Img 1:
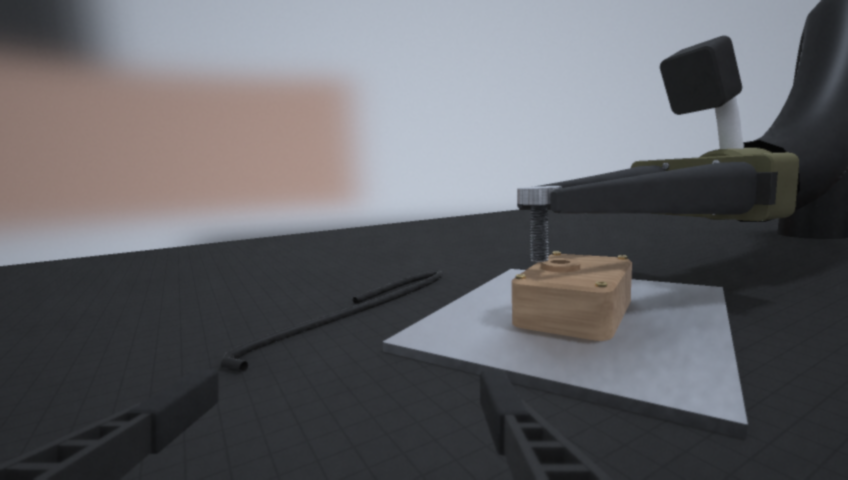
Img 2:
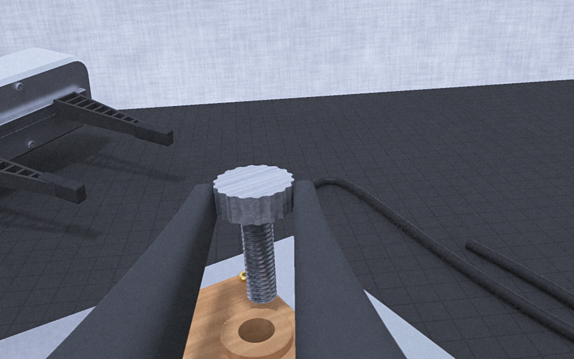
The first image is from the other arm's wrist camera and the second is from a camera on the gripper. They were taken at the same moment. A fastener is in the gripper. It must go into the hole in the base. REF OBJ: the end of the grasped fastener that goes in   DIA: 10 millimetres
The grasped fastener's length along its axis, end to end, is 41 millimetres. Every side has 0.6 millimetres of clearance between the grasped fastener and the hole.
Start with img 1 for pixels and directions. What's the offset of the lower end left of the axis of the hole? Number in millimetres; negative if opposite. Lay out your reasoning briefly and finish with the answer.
Lower end at (539, 260), hole at (560, 261)
Gap along the axis ≈ 2.3 mm
Pushed straight in, it lands at (539, 264)
Its miss has a component of 20.8 px left
Scale that way ≈ 1.82 px/mm
Offset = 20.8 / 1.82 = 11.4 mm
Final answer: 11.4
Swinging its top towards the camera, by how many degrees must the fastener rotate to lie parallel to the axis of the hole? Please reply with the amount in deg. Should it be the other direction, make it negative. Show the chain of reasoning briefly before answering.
If it were straight, the fastener would be seen about 78° from end-on
It's seen about 78° from end-on
Its top leans 78 - 78 = 0°
Final answer: 0
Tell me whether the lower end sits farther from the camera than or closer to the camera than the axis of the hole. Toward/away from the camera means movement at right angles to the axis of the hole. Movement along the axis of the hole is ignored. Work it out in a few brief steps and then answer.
Img 1: lower end at (539, 260), hole at (560, 261)
Img 2: lower end at (262, 295), hole at (256, 330)
Let g be the gap along the axis, d the offset away from img 1's camera, and s the offset to the right in img 1
s ≈ -11.4 mm
In img 1 it looks 0.4 mm out along the axis: 0.98 g + 0.21 d = 0.4
In img 2 it looks 2.8 mm across the axis (right is positive): 0.67 d - 0.74 s = 2.8
Solving: g = 2.2 mm, d = -8.4 mm
Final answer: closer
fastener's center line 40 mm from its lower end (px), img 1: (539, 189)
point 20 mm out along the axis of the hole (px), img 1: (560, 227)
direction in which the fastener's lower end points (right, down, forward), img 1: [0.05, 0.99, 0.15]
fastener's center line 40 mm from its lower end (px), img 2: (253, 184)
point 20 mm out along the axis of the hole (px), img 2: (252, 275)
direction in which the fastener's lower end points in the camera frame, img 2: [0.04, 0.91, 0.41]
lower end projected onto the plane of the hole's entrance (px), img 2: (262, 301)
